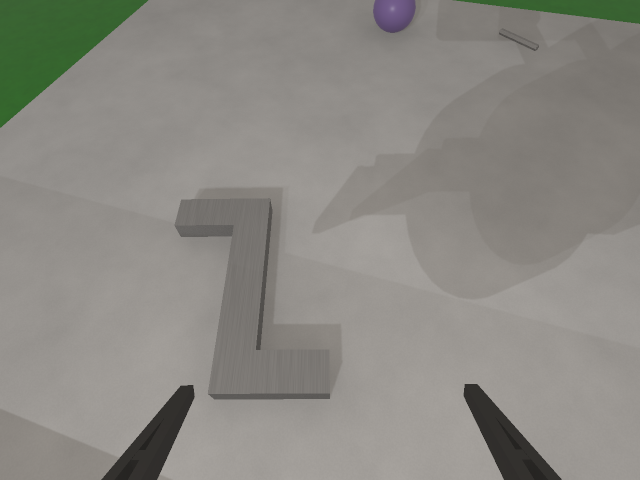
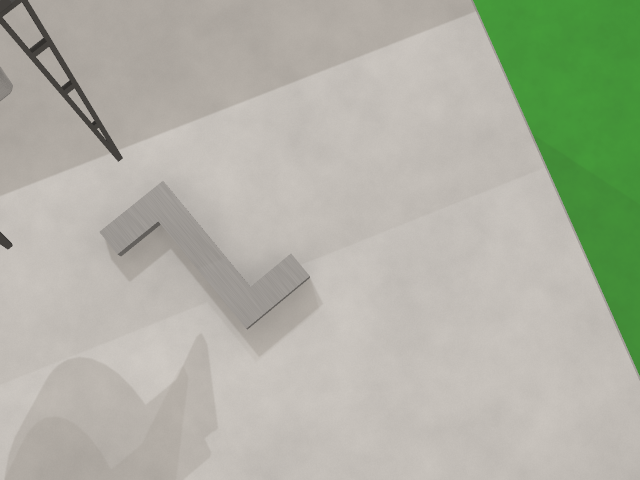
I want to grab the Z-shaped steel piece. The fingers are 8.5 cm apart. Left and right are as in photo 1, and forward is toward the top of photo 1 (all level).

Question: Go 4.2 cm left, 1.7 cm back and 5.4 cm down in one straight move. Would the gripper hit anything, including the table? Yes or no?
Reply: No
